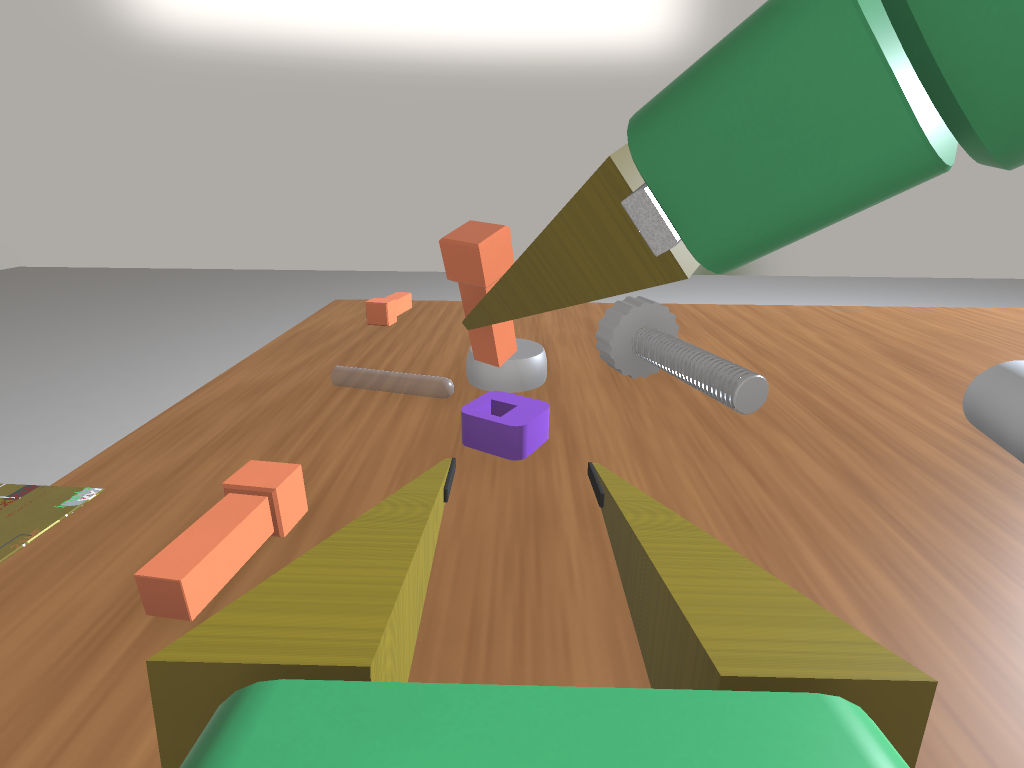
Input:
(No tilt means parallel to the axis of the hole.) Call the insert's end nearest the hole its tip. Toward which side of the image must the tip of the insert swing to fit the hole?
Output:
Left

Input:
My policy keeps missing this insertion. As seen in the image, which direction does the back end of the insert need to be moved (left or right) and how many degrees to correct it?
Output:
Right, 8 degrees

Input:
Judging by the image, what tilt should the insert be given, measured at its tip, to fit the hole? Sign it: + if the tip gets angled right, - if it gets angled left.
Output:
-8°

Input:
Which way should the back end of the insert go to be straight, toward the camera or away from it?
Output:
Away from the camera, by 17°.
